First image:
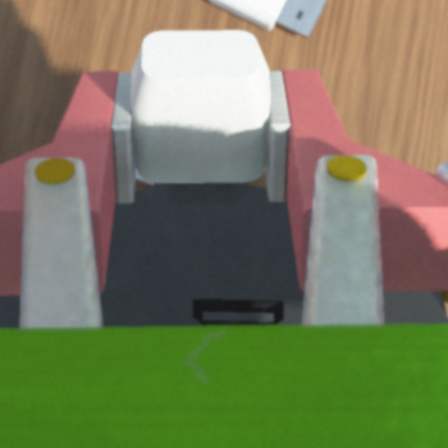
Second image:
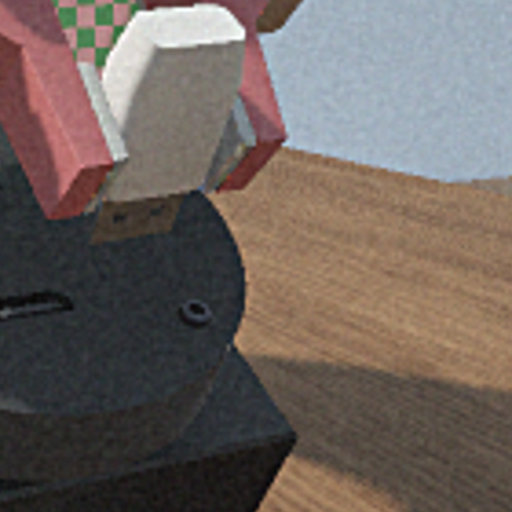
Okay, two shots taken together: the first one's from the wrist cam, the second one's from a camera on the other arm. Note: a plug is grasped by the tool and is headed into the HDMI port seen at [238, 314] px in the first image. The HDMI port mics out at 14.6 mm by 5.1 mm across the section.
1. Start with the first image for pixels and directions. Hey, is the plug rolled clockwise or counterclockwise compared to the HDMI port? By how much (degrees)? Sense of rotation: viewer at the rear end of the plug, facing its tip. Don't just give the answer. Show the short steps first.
Across its tip, its midline runs from [154, 191] to [248, 190]
Matched to the HDMI port, that would run from [154, 189] to [248, 191]
So it's rolled about 2° counterclockwise
Answer: counterclockwise, 2°

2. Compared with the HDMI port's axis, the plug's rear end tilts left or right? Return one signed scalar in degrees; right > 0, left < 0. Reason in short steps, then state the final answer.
Tip at [201, 190]
30 mm back along its center line: [200, 59]
If it were straight, that would be at [200, 59]
The difference has a component of 0.0 px left
At about 7.93 px/mm, that's 0.0 / 7.93 = 0.0 mm
Its rear end leans asin(0.0 / 30) = 0° that way
Answer: 0

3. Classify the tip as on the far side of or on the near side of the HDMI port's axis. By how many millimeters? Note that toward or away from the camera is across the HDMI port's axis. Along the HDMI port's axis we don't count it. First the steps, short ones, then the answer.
The first image: tip at [201, 190], HDMI port at [238, 314]
The second image: tip at [123, 229], HDMI port at [30, 305]
Let g be the gap along the axis, d the offset away from the first image's camera, and s the offset to the right in the first image
s ≈ -6.1 mm
In the first image it looks 17.4 mm out along the axis: 0.44 g + 0.9 d + 0.04 s = 17.4
In the second image it looks 13.8 mm out along the axis: 0.77 g - 0.52 d - 0.36 s = 13.8
Solving: g = 21.3 mm, d = 9.2 mm
Answer: far side, 9.2 mm
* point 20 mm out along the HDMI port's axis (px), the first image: [241, 250]
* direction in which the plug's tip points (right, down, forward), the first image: [0.00, 0.66, 0.75]
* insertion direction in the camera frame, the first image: [0.00, 0.66, 0.75]
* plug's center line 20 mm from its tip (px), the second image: [163, 105]
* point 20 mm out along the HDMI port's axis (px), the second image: [58, 201]
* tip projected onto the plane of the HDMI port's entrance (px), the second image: [86, 338]
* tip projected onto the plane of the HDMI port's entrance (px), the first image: [201, 261]

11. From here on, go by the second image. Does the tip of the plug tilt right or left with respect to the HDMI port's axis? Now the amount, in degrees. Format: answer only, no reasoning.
0°
